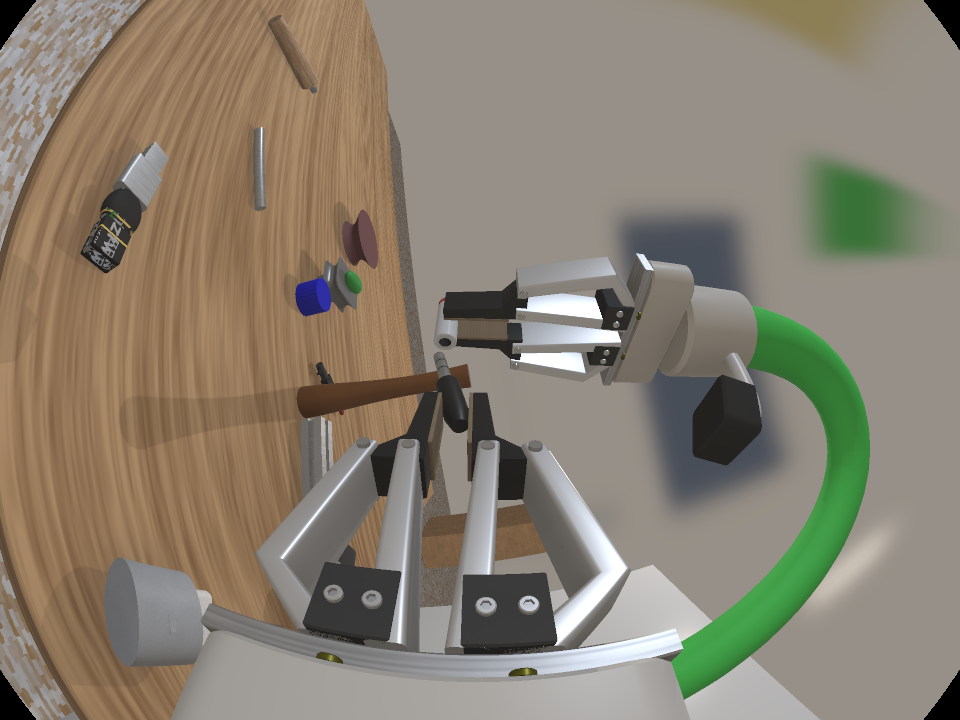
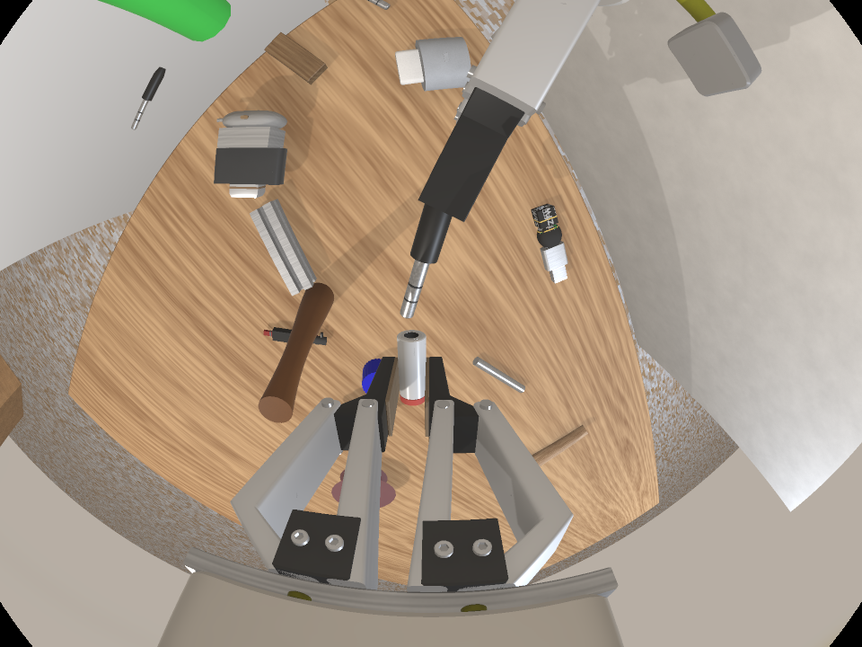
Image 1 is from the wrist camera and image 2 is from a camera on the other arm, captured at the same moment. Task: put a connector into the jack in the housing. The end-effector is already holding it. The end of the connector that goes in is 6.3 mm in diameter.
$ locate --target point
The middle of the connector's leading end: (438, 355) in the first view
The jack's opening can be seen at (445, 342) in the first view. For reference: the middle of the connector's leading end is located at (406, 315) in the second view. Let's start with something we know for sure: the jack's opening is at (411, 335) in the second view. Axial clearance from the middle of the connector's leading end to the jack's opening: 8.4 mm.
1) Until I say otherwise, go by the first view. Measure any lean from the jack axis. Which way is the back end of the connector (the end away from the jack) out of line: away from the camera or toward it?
Toward it

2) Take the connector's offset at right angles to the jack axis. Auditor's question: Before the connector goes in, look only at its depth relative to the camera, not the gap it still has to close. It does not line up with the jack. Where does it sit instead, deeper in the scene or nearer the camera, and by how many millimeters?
Deeper in the scene, 2.7 mm

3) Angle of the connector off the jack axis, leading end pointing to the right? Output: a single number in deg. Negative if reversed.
-11.2

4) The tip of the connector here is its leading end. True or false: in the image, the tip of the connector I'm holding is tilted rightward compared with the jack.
False
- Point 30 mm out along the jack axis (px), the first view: (441, 383)
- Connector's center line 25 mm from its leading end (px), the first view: (445, 379)
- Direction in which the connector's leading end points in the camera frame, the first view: [-0.24, -0.48, 0.84]
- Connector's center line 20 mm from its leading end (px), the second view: (417, 277)
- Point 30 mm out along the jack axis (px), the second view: (409, 270)
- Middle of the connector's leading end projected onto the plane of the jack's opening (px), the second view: (406, 332)
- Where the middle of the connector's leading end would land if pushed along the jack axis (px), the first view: (440, 345)

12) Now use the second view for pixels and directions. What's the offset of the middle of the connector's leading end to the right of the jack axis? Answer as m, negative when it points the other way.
-0.0021
